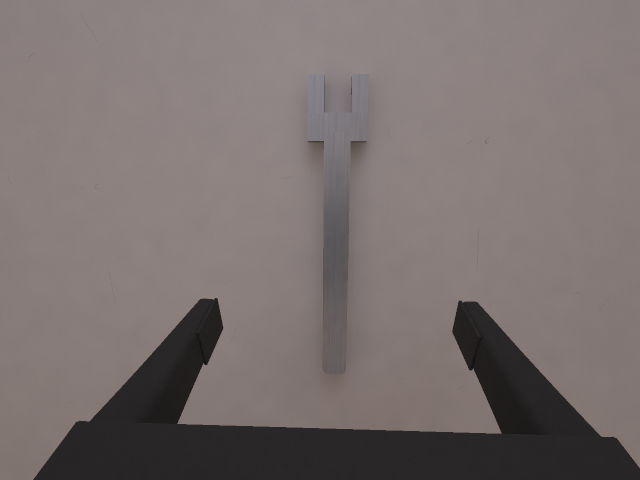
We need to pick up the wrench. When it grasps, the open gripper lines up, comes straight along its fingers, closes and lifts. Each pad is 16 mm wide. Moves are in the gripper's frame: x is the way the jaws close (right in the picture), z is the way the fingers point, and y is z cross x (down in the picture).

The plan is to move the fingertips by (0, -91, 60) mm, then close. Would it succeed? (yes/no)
no

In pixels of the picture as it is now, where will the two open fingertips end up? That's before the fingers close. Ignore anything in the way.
(230, 71) and (444, 66)

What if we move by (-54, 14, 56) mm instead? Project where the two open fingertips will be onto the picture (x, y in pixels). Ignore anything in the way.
(165, 269) and (326, 270)

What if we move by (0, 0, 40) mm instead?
(244, 263) and (429, 264)

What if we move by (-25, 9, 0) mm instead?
(168, 329) and (391, 332)

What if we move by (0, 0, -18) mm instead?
(205, 345) and (471, 349)
